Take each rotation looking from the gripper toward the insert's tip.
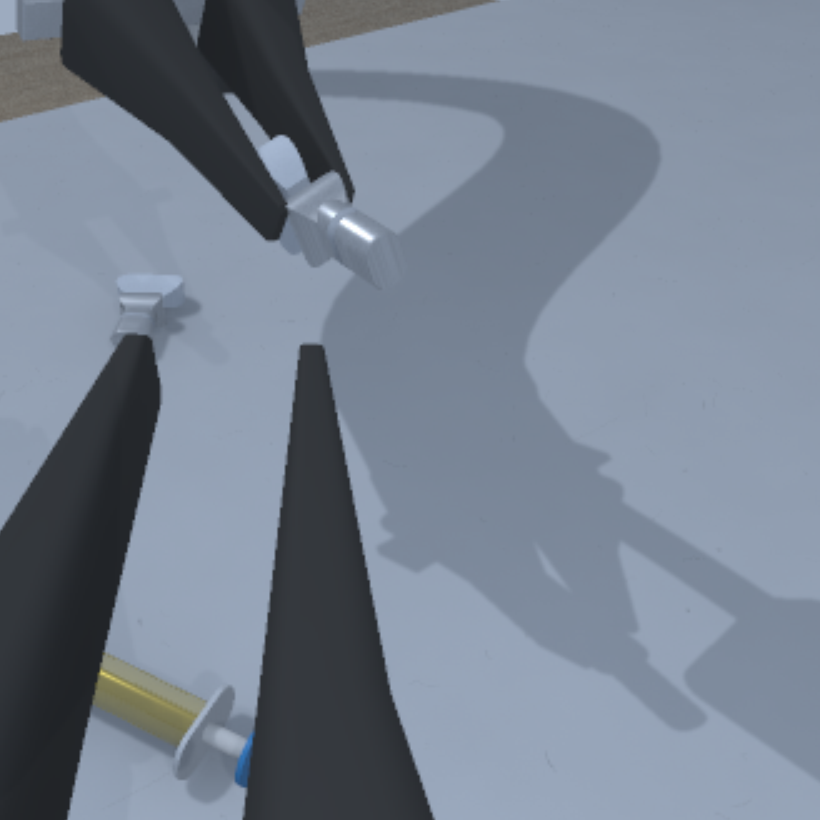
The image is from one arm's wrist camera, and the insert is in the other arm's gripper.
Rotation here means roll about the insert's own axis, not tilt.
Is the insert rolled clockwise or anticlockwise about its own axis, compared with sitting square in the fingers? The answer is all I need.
clockwise
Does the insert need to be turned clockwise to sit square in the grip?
no
